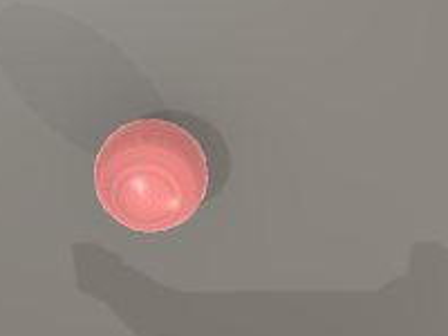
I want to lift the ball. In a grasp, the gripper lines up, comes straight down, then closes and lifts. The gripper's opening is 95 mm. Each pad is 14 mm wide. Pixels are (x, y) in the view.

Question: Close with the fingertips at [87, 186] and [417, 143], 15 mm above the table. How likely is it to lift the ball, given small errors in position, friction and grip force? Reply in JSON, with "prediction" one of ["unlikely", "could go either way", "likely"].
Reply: {"prediction": "likely"}
